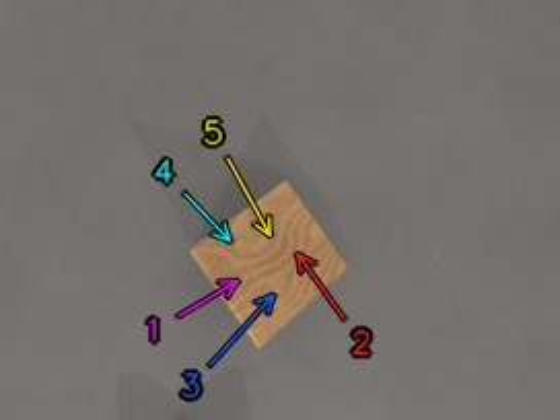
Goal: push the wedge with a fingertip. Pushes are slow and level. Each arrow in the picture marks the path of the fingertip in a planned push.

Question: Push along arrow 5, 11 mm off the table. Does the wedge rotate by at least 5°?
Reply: Yes
